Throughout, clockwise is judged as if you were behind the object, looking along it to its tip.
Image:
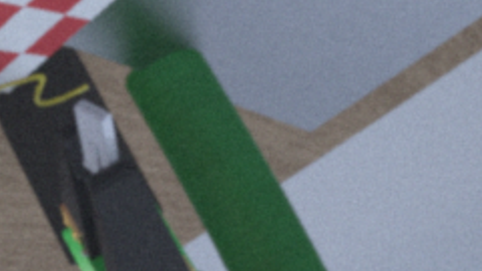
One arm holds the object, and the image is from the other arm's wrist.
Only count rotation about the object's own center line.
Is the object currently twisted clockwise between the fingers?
yes
